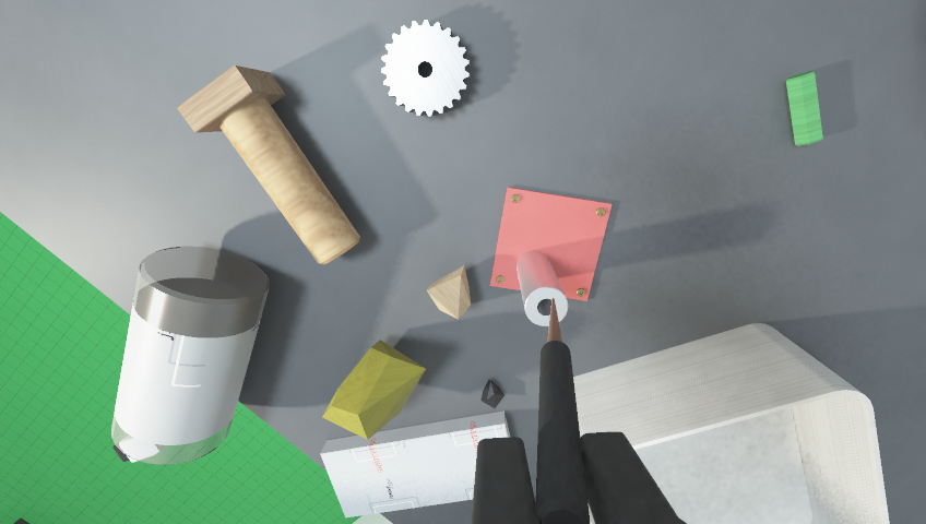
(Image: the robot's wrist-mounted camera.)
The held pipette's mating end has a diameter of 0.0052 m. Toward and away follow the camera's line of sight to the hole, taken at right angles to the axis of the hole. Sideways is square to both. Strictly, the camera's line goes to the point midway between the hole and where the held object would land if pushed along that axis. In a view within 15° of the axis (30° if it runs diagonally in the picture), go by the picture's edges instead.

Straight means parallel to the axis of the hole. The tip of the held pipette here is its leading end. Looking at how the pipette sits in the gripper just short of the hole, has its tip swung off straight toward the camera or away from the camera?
Its tip has swung 6° away from the camera.
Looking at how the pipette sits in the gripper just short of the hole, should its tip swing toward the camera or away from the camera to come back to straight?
Its tip should swing 6° toward the camera.
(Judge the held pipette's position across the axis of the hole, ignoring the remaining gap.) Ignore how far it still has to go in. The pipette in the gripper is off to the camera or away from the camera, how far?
To the camera, 18.6 mm.
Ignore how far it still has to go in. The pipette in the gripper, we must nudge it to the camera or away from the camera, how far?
Away from the camera, 18.6 mm.
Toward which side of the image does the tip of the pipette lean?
Right
